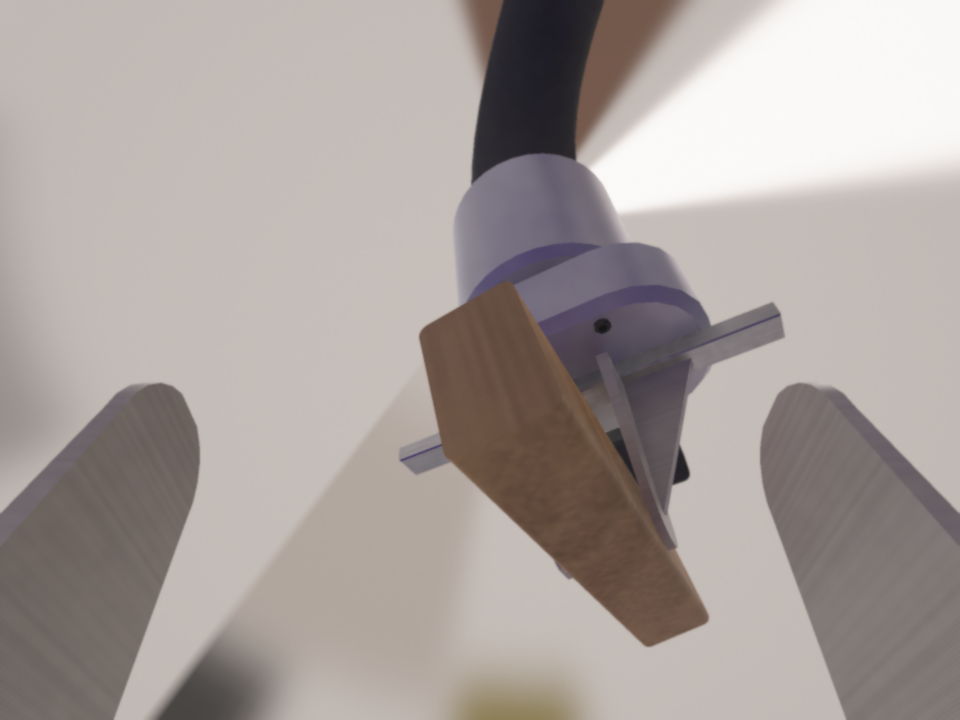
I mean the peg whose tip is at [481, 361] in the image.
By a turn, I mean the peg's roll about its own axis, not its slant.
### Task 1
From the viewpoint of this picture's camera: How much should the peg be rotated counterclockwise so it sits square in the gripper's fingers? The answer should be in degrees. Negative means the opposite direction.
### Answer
-8.1

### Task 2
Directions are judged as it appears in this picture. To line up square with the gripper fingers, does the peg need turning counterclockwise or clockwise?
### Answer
clockwise

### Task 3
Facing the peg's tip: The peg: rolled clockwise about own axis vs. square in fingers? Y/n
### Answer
no

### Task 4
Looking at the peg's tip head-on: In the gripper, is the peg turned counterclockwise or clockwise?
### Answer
counterclockwise
